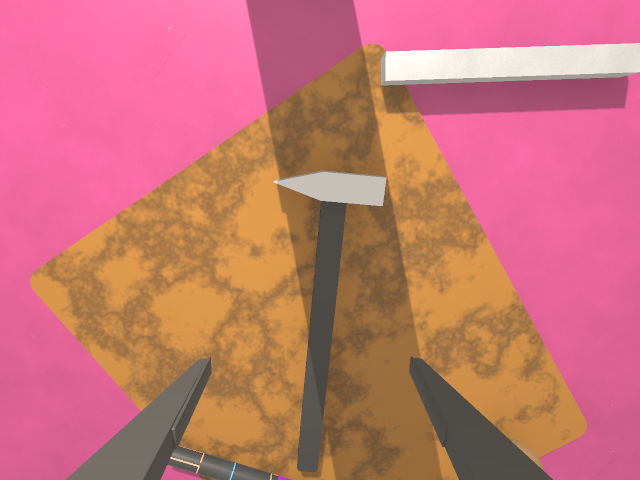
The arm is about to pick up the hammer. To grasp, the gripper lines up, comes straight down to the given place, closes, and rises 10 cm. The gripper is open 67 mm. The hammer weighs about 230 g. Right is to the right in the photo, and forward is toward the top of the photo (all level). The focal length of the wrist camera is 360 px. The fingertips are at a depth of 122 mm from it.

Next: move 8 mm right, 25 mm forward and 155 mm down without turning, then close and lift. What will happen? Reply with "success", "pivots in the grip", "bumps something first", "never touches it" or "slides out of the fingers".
success

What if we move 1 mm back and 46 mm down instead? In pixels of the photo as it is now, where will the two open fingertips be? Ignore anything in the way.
[238, 308] and [383, 308]

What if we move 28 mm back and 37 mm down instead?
[237, 374] and [384, 373]
